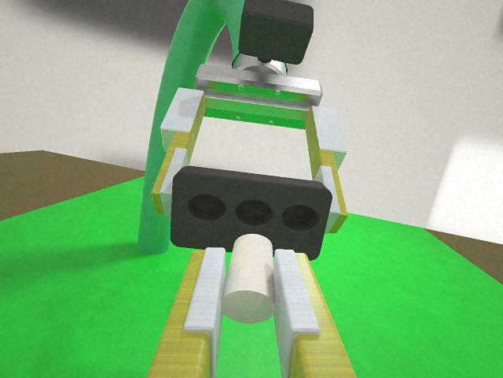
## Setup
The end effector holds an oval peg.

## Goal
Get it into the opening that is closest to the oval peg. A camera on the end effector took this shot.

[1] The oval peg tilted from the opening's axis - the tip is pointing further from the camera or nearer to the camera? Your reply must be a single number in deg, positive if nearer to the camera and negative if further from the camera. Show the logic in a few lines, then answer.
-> Tip at (253,246)
30 mm back along its center line: (249,281)
If it were straight, that would be at (255,282)
The difference has a component of 1.0 px nearer to the camera
At about 2.08 px/mm, that's 1.0 / 2.08 = 0.5 mm
Its tail end leans asin(0.5 / 30) = 1° that way, so its tip points further from the camera
=> -1

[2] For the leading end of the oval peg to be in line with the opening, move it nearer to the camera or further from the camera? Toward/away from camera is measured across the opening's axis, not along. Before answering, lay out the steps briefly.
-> Tip at (253,246), opening at (253,214)
Gap along the axis ≈ 28.4 mm
Pushed straight in, it lands at (252,223)
Its miss has a component of 9.5 px further from the camera
Scale that way ≈ 1.51 px/mm
Offset = 9.5 / 1.51 = 6.3 mm
=> nearer

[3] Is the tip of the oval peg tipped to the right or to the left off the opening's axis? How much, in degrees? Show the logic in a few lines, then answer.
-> Tip at (253,246)
30 mm back along its center line: (249,281)
If it were straight, that would be at (255,282)
The difference has a component of 5.1 px to the left
At about 2.43 px/mm, that's 5.1 / 2.43 = 2.1 mm
Its tail end leans asin(2.1 / 30) = 4° that way, so its tip points to the right
=> 4° right
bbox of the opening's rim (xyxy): [235, 200, 272, 226]
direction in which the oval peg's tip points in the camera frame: [0.05, -0.28, 0.96]
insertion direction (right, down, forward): [-0.02, -0.29, 0.96]
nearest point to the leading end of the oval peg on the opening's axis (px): (255,235)
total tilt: 4°
